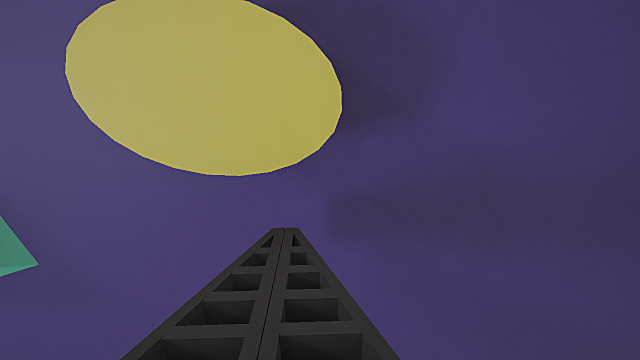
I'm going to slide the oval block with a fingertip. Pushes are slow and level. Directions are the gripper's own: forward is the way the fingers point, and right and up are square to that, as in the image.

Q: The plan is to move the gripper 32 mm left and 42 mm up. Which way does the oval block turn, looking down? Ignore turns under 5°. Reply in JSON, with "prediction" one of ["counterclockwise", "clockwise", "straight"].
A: {"prediction": "clockwise"}

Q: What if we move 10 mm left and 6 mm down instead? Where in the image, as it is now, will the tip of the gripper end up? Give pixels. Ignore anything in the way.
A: (260, 265)

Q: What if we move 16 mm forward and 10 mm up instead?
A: (288, 203)
